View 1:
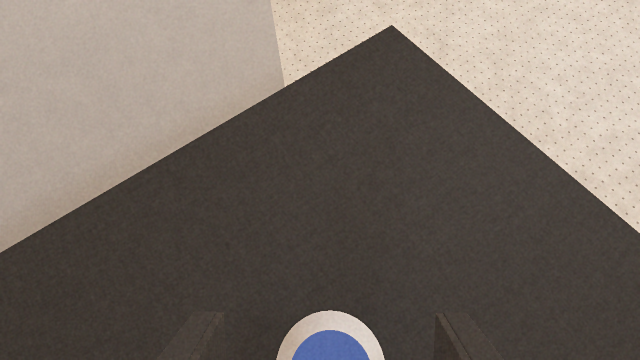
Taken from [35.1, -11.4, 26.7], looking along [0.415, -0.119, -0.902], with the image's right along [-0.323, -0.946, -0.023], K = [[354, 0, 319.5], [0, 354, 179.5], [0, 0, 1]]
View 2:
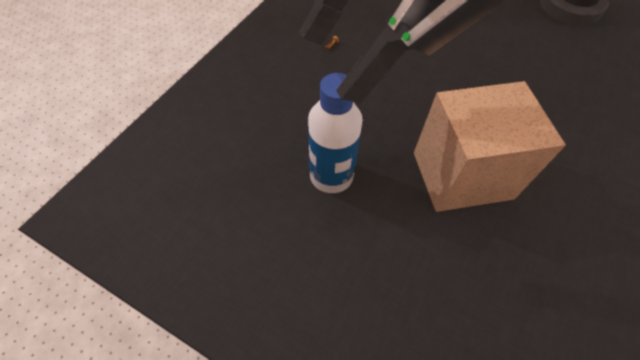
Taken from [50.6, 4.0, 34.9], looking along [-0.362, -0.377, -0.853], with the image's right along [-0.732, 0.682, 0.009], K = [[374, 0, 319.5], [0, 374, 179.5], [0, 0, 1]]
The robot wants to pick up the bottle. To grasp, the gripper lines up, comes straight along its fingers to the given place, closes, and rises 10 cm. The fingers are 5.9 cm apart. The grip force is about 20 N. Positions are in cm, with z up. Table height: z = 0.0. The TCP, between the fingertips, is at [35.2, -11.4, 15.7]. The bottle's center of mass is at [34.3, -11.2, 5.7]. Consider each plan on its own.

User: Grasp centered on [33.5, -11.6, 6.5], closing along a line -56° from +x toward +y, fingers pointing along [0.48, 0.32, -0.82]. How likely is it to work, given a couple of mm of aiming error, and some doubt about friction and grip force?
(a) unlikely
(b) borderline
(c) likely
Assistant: c

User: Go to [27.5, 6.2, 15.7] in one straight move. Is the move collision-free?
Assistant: Yes.

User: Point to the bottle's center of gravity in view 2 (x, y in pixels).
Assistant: [333, 142]

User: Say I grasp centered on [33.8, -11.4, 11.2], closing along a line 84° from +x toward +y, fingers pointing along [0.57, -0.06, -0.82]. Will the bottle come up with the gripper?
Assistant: Yes

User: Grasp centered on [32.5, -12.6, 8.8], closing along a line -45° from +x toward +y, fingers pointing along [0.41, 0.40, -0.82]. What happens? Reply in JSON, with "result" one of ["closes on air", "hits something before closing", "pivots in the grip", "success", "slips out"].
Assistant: {"result": "slips out"}

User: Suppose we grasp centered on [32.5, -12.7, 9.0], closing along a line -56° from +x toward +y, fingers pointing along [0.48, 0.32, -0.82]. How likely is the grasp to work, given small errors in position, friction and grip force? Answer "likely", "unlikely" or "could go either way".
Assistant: unlikely

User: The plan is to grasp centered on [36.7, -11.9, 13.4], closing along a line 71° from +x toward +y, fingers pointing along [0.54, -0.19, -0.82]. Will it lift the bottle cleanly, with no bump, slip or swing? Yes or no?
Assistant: No

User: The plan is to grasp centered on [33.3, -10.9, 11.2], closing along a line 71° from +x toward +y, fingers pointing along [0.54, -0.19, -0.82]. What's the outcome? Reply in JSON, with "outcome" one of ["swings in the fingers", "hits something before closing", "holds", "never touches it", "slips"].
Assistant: {"outcome": "holds"}

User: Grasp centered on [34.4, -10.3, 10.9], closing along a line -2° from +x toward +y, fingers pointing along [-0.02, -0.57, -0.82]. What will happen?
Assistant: It's held firmly, and lifts cleanly.

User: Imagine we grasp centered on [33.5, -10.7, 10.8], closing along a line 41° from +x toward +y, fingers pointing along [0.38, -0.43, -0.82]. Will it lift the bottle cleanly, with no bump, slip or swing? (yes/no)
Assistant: yes

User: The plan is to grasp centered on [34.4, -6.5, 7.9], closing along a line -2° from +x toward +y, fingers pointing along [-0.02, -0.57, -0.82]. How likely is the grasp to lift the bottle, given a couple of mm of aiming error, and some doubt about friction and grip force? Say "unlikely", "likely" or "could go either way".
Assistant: unlikely

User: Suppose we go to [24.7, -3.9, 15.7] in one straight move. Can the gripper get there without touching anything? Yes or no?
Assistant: Yes

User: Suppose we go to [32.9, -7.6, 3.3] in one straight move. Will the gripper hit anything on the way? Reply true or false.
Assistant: true

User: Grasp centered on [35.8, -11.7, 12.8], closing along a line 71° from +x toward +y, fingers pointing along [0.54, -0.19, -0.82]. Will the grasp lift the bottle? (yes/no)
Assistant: yes

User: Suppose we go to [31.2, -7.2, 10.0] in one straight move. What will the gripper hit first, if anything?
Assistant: Nothing
